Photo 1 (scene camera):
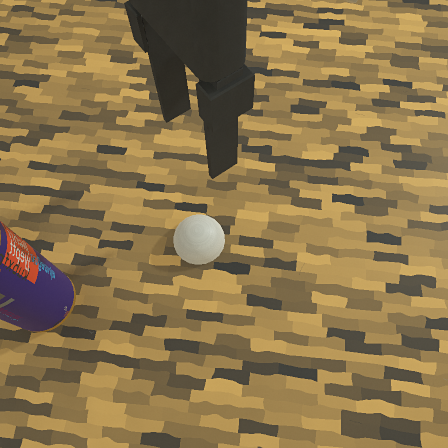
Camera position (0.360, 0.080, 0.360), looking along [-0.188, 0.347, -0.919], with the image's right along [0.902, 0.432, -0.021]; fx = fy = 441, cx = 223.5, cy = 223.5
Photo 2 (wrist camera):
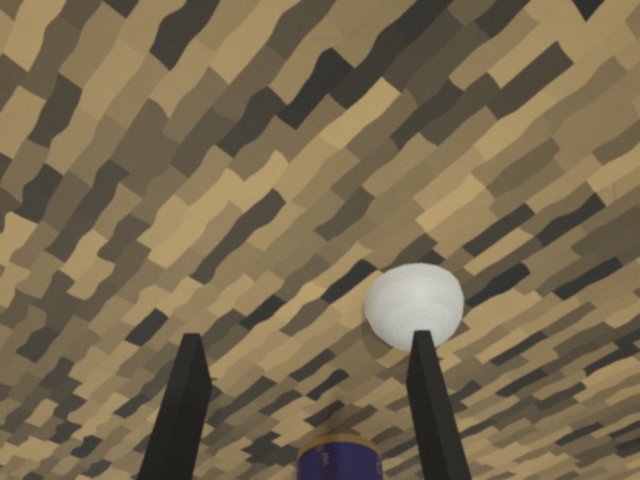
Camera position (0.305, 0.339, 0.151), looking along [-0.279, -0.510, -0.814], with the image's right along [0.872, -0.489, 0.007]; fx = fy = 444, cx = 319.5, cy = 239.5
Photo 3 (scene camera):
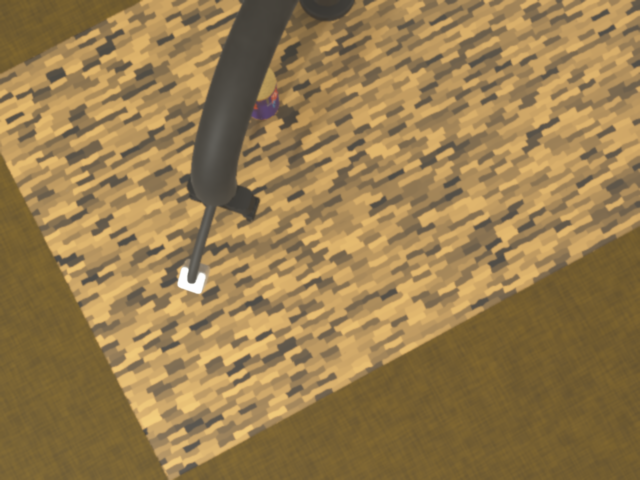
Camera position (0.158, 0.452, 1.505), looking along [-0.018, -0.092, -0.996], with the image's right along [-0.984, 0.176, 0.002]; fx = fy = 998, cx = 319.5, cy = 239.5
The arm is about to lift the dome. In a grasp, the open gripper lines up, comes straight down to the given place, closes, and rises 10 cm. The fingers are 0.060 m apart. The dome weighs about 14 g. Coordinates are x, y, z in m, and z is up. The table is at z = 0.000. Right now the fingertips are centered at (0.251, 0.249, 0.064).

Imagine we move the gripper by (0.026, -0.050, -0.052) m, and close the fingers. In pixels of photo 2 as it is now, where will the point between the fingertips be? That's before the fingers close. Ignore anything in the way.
(420, 310)

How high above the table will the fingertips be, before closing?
0.012 m

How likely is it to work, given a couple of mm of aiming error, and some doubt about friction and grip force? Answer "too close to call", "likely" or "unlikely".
too close to call

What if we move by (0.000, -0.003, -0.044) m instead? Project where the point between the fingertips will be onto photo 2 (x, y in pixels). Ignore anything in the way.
(313, 271)

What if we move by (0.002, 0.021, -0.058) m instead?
(287, 202)
